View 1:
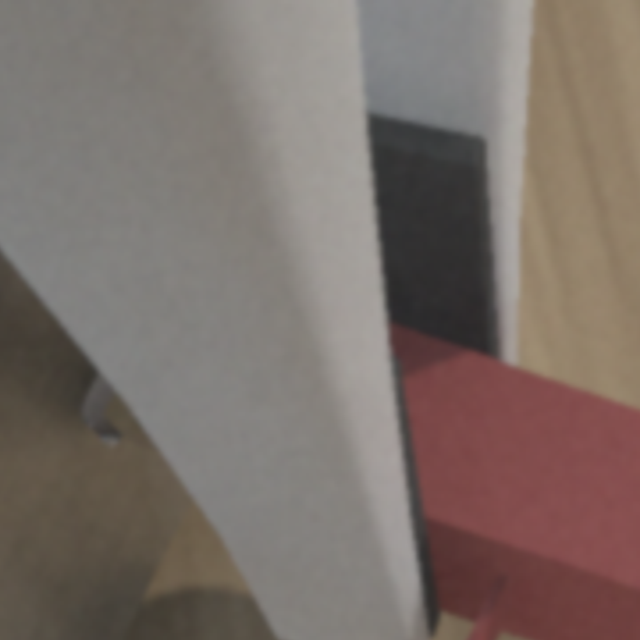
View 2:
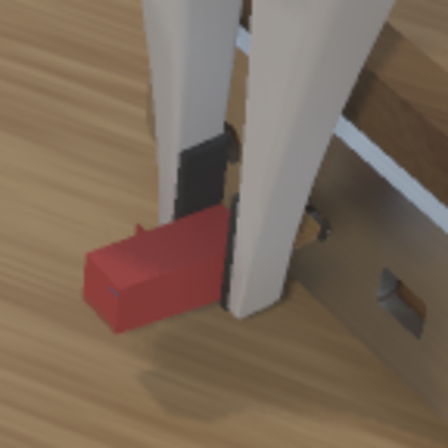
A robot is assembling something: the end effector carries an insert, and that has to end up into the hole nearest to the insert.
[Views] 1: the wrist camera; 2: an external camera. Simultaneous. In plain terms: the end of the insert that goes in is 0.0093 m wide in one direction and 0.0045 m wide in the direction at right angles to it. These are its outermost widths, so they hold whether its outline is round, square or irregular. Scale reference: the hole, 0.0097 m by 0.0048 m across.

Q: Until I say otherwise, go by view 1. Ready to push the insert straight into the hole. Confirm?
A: Not yet. Tilt the insert's back end 3° up in the image, pivoting on its tip. Then push it straight in.

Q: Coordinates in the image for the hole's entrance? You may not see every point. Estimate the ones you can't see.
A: (126, 376)

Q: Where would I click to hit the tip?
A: (143, 381)

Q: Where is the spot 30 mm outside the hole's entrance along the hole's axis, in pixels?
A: (551, 496)

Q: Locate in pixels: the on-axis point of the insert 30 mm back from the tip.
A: (561, 522)

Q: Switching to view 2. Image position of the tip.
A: (306, 222)

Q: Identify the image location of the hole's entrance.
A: (312, 220)

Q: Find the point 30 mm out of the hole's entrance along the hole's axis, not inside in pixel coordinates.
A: (176, 275)

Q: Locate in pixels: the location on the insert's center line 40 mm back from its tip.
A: (117, 288)

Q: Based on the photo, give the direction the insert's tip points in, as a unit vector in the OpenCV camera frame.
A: [0.91, -0.32, 0.27]

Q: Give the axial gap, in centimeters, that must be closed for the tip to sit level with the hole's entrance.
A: 0.13 cm

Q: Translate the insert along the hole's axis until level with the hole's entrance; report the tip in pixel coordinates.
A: (312, 220)

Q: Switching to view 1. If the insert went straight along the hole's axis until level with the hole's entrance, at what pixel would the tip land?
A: (126, 376)
